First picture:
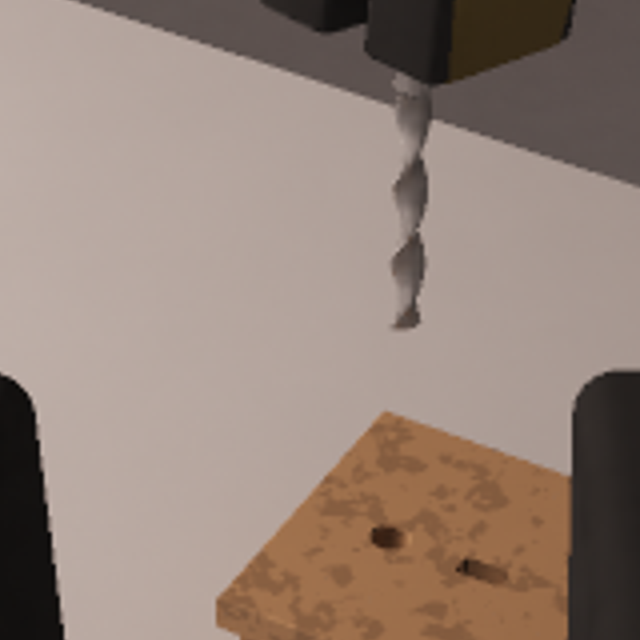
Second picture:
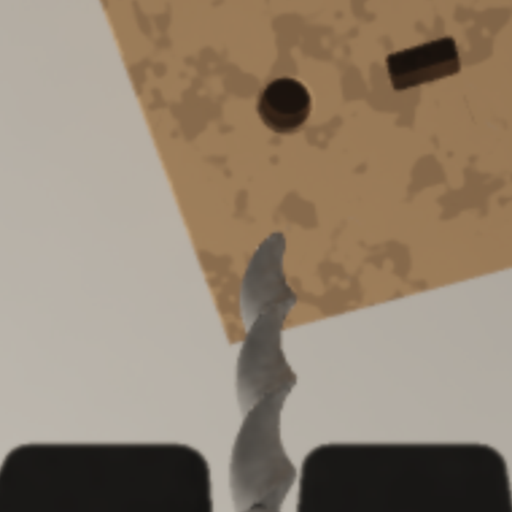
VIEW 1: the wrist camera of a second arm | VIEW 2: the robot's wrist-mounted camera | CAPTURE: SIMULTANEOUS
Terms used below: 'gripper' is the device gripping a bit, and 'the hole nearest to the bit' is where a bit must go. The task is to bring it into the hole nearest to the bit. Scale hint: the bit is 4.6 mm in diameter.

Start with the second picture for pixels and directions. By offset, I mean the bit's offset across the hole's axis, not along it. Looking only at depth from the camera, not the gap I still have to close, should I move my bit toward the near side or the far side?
Toward the near side.
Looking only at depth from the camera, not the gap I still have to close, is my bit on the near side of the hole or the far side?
It's on the far side.
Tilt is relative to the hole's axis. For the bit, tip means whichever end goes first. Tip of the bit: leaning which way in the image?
Left
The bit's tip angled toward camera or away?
toward
